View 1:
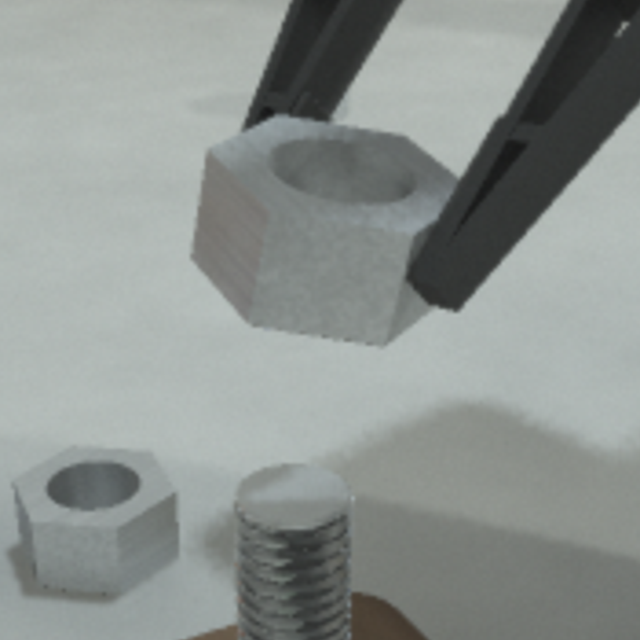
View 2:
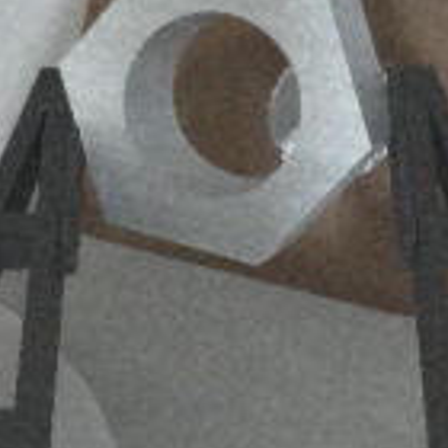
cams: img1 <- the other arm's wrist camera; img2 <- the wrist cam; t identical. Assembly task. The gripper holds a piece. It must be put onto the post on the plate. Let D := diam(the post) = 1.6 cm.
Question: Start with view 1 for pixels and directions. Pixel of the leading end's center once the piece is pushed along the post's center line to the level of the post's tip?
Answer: [314, 519]

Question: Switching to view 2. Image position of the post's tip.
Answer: [333, 115]

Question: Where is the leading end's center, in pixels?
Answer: [252, 94]

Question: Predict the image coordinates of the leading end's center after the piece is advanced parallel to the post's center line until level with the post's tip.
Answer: [276, 93]

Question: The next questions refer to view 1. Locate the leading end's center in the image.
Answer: [317, 281]

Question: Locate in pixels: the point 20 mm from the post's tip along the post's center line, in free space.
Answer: [293, 353]

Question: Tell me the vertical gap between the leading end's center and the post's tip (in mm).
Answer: 32.4 mm

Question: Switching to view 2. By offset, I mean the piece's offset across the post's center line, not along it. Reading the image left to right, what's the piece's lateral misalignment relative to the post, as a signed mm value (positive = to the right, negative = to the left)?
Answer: -6.8 mm

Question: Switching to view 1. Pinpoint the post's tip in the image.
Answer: [293, 491]

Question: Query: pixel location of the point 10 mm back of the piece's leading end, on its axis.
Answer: [334, 200]

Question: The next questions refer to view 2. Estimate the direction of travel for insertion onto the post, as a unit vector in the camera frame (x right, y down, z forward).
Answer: [0.09, -0.05, 0.99]

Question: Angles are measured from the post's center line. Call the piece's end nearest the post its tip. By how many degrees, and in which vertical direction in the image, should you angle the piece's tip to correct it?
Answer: 4° down

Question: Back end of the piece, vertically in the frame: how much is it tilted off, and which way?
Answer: 4°, down

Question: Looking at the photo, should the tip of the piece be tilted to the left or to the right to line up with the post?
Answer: To the left.

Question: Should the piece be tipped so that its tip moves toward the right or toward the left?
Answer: Its tip should move toward the left.

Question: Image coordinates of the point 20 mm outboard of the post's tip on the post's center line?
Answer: [327, 117]

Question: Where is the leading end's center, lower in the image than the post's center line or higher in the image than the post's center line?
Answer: higher

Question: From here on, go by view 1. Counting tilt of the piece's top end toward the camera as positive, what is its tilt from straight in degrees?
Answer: 5°

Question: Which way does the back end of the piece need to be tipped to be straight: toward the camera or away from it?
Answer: The back end needs to be tipped away from the camera.

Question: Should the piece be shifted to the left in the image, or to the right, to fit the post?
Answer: It should be shifted to the left.

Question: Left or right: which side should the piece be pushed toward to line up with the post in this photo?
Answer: left
